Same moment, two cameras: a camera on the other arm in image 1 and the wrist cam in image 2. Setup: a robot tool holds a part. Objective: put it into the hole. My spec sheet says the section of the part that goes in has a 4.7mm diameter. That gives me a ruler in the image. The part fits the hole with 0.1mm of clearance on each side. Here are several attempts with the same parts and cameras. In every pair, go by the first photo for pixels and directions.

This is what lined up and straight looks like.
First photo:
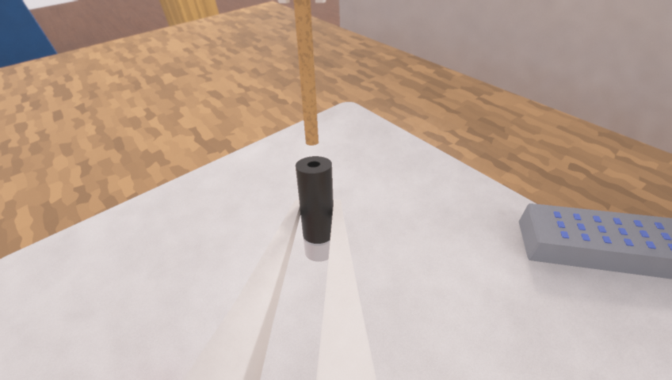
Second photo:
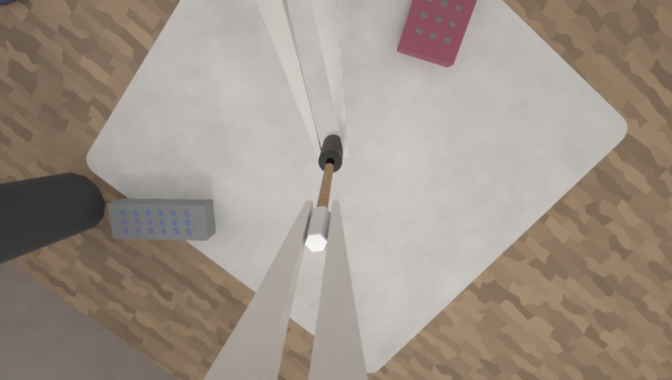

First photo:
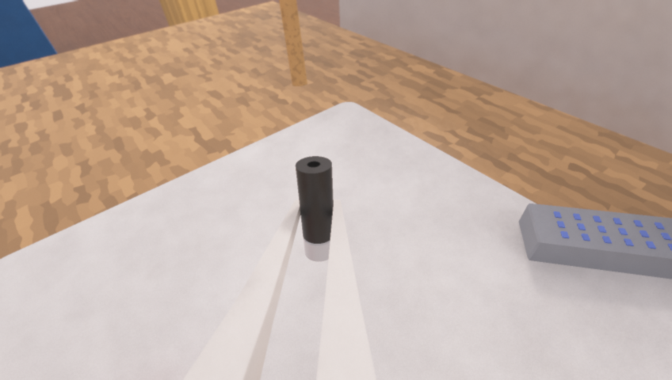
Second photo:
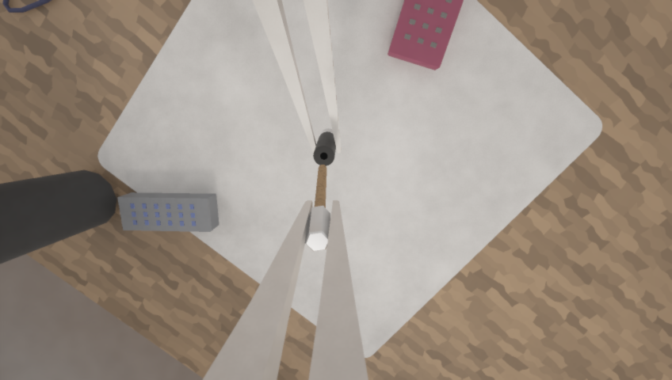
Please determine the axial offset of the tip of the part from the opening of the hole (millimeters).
29.7 mm

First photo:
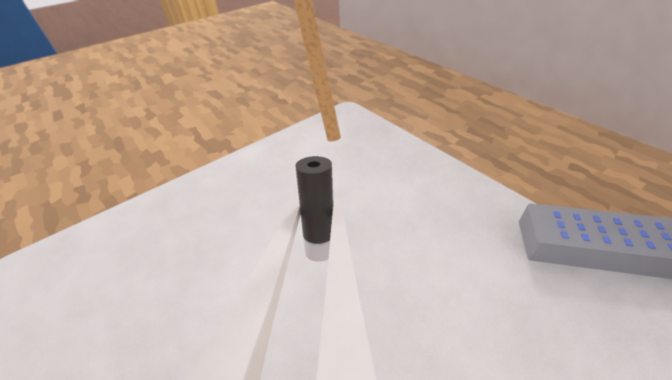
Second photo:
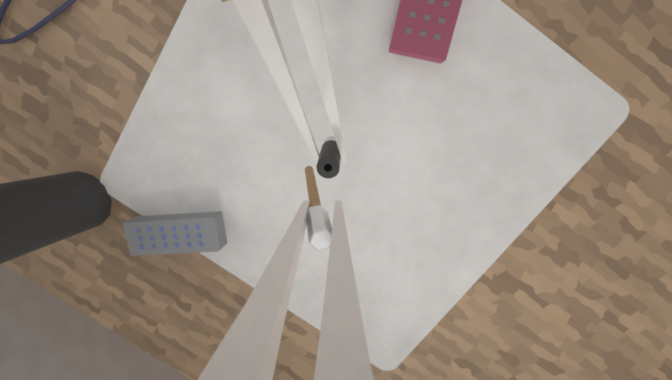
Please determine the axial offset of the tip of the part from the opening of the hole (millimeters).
12.7 mm

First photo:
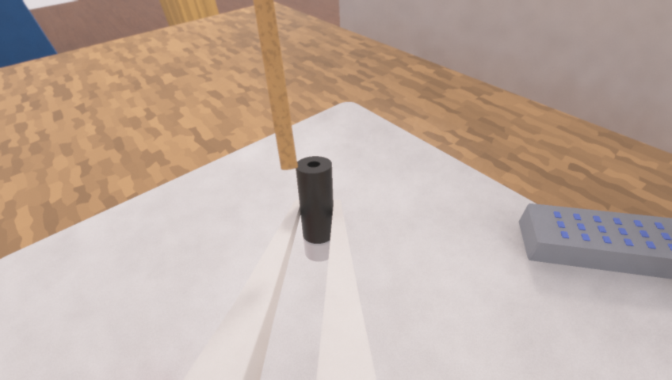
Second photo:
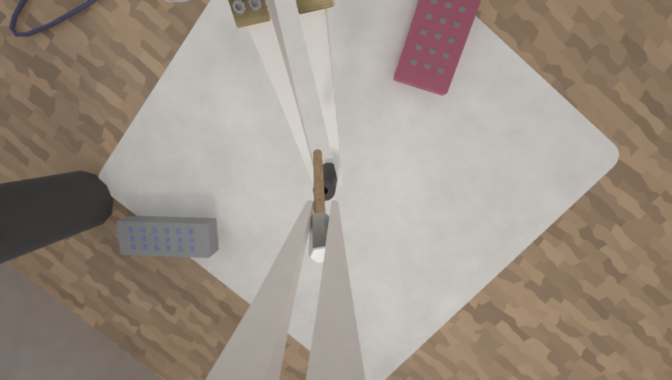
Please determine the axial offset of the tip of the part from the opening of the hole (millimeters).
13.3 mm

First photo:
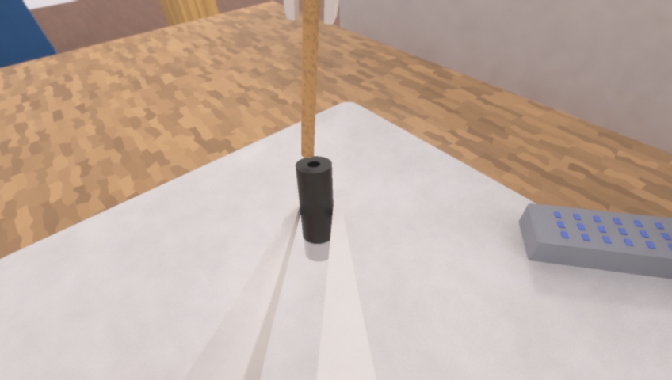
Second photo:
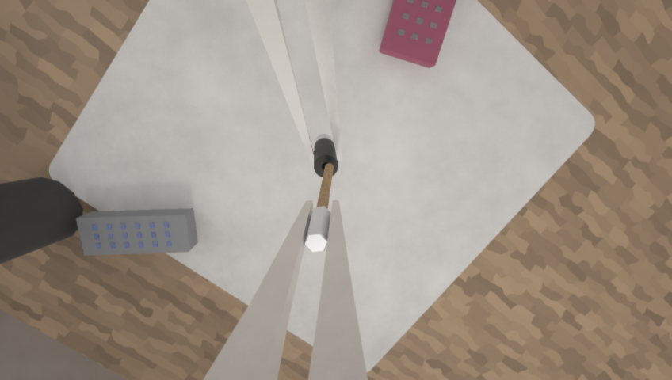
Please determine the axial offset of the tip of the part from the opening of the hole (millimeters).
4.3 mm
